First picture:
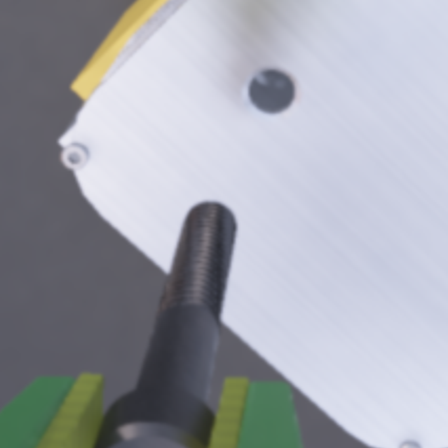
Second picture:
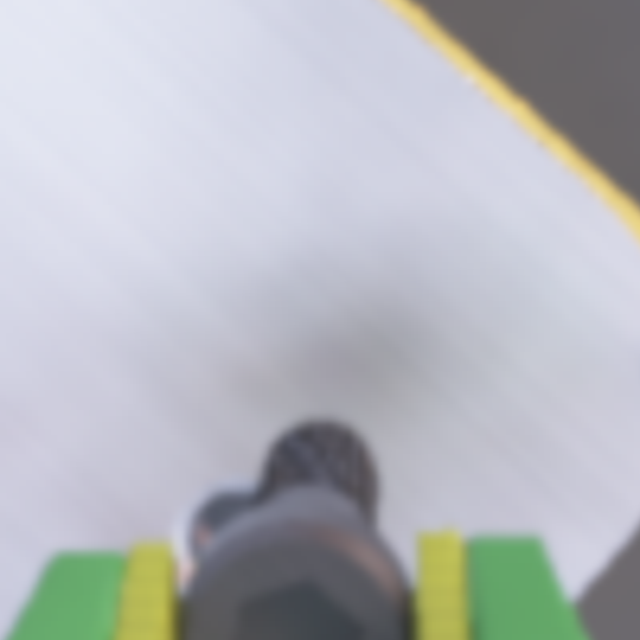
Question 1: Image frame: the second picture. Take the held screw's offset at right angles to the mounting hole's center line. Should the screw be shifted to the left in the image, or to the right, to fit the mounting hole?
It should be shifted to the left.
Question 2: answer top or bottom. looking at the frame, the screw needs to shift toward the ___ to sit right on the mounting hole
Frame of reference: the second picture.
bottom
